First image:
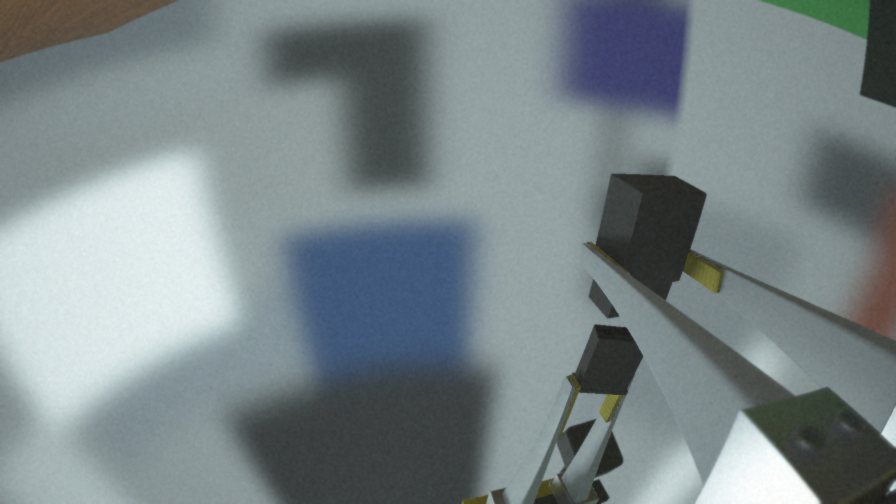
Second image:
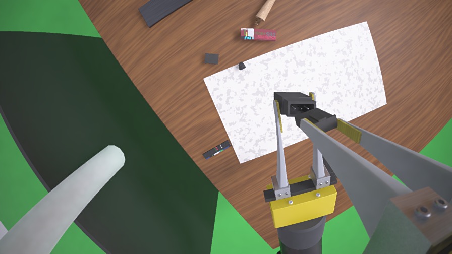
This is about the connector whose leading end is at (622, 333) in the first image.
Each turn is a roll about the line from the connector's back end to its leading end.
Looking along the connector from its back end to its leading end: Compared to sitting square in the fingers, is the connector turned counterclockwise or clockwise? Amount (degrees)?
19° counterclockwise
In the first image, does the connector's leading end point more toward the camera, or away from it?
Toward
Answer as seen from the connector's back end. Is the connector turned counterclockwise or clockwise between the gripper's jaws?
Counterclockwise
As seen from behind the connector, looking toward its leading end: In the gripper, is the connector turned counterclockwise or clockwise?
Counterclockwise
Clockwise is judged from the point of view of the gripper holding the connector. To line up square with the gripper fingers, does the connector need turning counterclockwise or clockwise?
Clockwise
